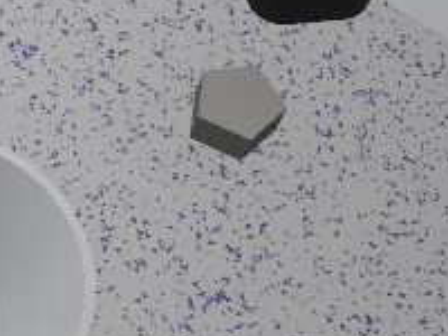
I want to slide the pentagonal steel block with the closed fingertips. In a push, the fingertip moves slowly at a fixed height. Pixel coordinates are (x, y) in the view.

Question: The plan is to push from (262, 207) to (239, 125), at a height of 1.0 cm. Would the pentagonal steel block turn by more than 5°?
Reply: No
